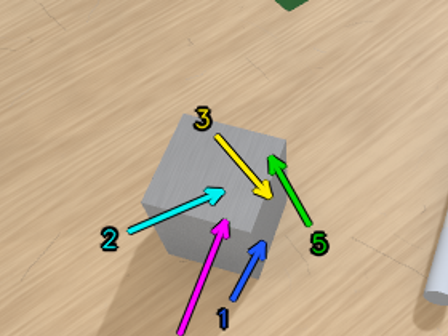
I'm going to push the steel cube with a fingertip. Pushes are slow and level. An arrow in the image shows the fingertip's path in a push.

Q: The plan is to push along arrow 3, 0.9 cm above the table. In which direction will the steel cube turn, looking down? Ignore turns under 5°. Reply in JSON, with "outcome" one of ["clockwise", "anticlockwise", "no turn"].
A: {"outcome": "clockwise"}
